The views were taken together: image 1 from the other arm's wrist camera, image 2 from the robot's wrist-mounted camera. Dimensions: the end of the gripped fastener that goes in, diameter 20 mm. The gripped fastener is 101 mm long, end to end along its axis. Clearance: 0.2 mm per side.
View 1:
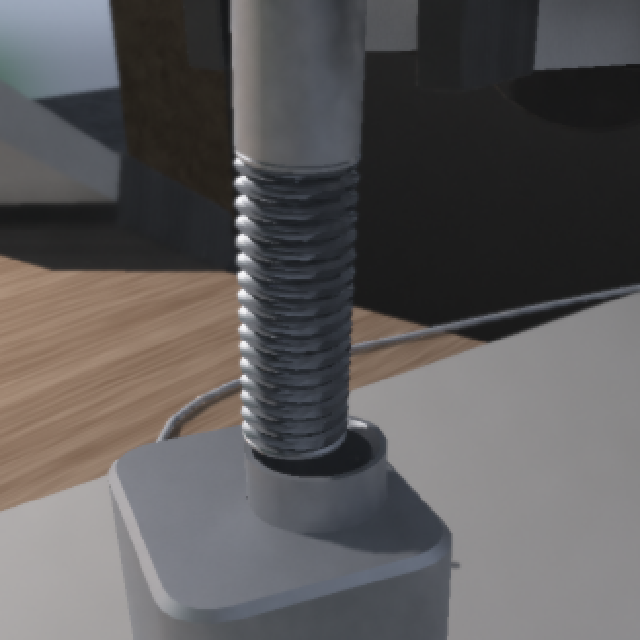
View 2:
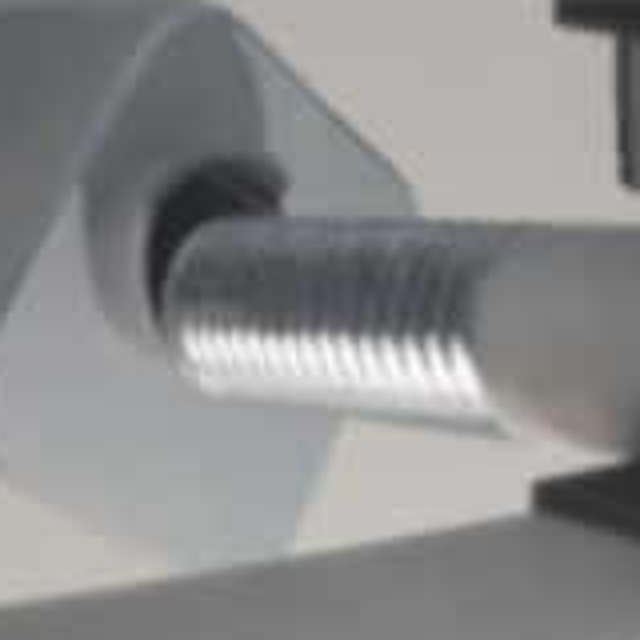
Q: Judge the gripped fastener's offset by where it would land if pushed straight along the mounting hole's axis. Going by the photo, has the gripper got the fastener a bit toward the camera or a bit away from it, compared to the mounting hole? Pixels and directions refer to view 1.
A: A bit away from the camera, 2.9 mm.
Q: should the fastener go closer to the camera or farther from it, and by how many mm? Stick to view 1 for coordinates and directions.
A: closer to the camera, 2.9 mm
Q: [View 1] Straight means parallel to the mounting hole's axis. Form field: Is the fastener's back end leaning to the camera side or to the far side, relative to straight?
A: The back end leans 4° to the camera side.
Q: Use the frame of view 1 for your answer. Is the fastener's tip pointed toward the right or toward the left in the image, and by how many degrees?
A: Toward the left, 3°
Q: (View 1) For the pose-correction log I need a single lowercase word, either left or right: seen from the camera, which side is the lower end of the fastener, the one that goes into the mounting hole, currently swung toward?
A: left
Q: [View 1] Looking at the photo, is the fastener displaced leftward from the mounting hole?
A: Yes
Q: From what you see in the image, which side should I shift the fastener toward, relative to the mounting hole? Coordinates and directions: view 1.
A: The right
